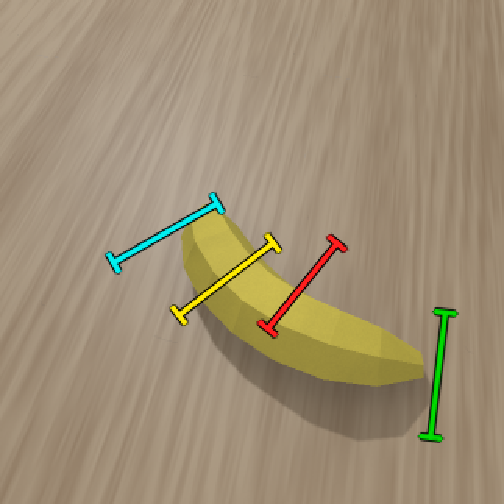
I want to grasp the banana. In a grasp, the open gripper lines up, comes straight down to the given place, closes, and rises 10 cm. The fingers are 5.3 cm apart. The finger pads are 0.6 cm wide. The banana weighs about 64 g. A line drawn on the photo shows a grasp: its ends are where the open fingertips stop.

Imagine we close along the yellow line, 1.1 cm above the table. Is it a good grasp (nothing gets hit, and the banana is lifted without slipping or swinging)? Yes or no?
Yes
